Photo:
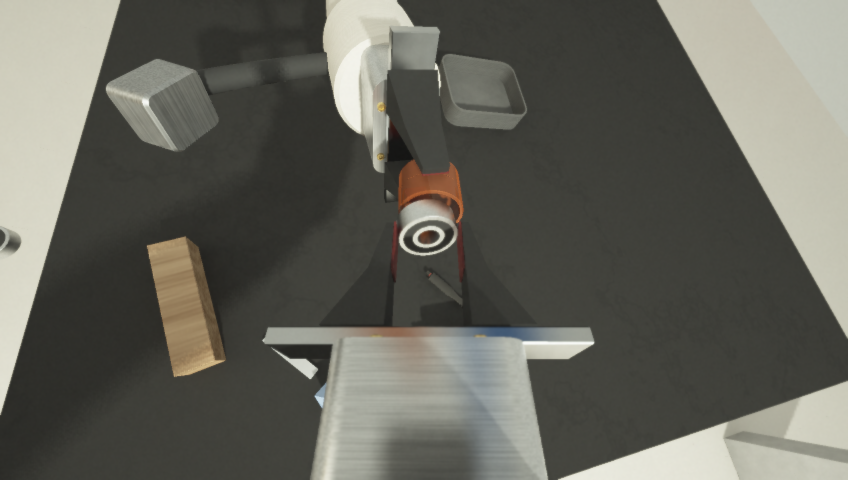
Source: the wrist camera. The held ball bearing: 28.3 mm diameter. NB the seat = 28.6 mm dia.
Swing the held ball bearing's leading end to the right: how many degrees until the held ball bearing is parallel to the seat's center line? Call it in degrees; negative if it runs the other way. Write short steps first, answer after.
Leading end at (425, 220)
10 mm back along its center line: (428, 236)
If it were straight, that would be at (426, 237)
The difference has a component of 2.4 px to the right
At about 2.13 px/mm, that's 2.4 / 2.13 = 1.1 mm
Its back end leans asin(1.1 / 10) = 6° that way, so its leading end points to the left
=> 6
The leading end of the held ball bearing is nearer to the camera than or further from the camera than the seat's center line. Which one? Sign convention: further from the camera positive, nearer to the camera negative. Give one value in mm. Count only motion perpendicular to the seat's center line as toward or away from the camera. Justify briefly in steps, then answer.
Leading end at (425, 220), seat at (430, 213)
Gap along the axis ≈ 2.5 mm
Pushed straight in, it lands at (425, 216)
Its miss has a component of 2.5 px further from the camera
Scale that way ≈ 1.31 px/mm
Offset = 2.5 / 1.31 = 1.9 mm
=> 1.9
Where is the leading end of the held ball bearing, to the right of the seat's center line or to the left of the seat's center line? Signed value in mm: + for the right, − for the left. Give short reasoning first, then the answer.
Leading end at (425, 220), seat at (430, 213)
Gap along the axis ≈ 2.5 mm
Pushed straight in, it lands at (425, 216)
Its miss has a component of 6.0 px to the left
Scale that way ≈ 2.03 px/mm
Offset = 6.0 / 2.03 = 3.0 mm
=> -3.0
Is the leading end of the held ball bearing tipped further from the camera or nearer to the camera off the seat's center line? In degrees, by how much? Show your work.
If it were straight, the held ball bearing would be seen about 51° from end-on
It's seen about 48° from end-on
Its back end leans 51 - 48 = 3° nearer to the camera, so its leading end points further from the camera
=> 3° further
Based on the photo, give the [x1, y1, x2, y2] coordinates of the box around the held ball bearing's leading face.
[396, 199, 453, 239]
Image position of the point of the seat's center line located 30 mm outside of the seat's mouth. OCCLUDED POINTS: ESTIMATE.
(434, 267)
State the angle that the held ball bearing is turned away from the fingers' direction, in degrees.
10
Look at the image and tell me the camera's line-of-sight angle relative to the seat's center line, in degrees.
50
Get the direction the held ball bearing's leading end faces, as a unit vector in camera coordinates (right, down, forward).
[-0.15, -0.77, 0.62]
